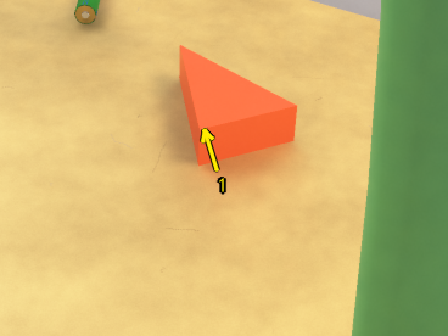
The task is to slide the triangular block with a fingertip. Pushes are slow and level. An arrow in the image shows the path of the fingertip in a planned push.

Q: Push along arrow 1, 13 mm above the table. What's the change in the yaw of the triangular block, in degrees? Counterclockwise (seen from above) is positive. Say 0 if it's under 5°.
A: -13
